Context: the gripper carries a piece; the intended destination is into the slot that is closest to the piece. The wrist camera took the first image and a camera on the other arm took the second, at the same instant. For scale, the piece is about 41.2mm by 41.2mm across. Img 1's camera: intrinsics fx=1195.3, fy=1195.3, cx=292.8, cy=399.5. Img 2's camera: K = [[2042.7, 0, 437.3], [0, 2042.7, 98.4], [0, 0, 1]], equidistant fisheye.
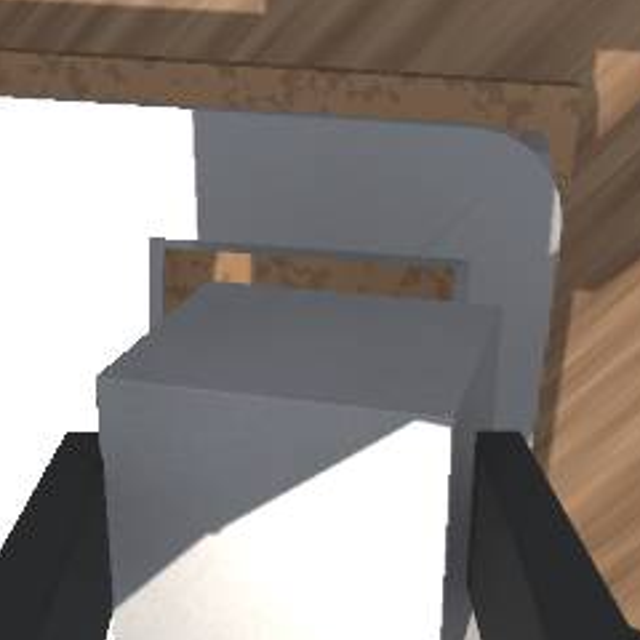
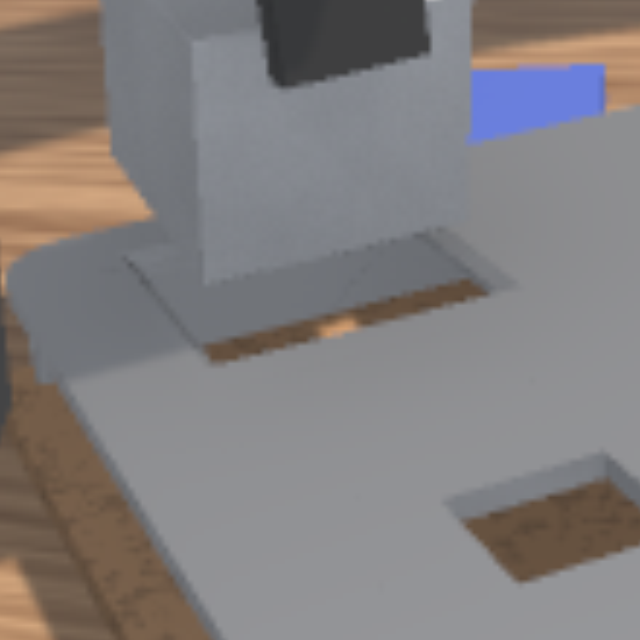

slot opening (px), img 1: [299, 398]
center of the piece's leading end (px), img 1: [348, 429]
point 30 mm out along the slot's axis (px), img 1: [277, 485]
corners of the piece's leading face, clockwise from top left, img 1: [209, 279], [501, 305], [483, 573], [217, 534]
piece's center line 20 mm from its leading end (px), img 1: [310, 491]
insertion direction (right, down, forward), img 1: [0.10, -0.38, 0.92]
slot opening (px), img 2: [311, 269]
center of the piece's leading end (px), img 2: [283, 188]
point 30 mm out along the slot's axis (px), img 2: [288, 79]
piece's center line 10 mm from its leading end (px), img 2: [282, 129]
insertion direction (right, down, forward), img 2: [0.09, 0.94, 0.32]
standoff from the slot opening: 10.6 mm
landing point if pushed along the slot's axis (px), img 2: [291, 252]
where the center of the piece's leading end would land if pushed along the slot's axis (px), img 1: [352, 401]
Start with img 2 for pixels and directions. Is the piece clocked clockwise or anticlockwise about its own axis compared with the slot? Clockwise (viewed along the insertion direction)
anticlockwise
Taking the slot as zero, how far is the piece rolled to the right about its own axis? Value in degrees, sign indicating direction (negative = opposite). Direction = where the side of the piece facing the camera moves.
+2.8
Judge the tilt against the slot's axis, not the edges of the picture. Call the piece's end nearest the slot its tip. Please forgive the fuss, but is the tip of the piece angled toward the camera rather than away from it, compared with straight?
No
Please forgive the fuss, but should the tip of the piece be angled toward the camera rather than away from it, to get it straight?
Yes
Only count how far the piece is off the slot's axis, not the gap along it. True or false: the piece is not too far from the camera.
False
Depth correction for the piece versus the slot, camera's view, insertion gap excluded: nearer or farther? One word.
nearer
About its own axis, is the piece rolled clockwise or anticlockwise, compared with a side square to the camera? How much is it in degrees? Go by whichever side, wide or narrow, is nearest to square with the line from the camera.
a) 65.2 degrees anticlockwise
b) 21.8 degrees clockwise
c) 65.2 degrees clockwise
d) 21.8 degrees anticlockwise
d
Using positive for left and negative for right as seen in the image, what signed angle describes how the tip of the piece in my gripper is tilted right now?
4.8°
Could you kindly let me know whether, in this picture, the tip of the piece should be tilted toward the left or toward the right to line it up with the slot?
The tip should be tilted toward the right.
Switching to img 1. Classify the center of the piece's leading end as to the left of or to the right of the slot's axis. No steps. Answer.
right
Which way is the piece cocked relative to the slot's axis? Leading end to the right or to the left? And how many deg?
10.5 degrees right
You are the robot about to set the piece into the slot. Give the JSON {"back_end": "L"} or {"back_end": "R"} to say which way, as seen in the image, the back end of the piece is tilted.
{"back_end": "L"}
